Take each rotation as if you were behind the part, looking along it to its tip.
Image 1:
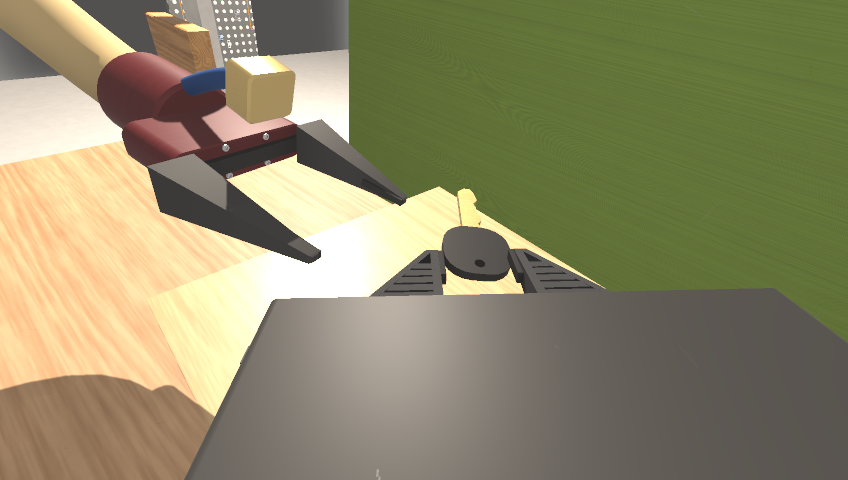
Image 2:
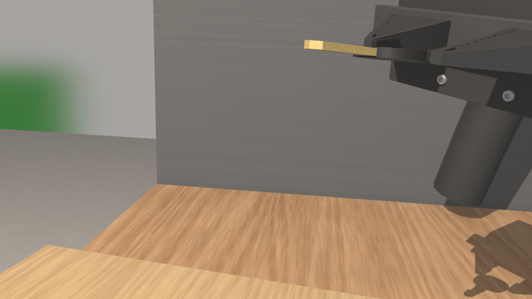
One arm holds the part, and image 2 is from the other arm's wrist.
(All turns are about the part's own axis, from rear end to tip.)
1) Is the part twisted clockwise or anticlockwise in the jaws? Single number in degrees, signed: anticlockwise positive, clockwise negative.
-8
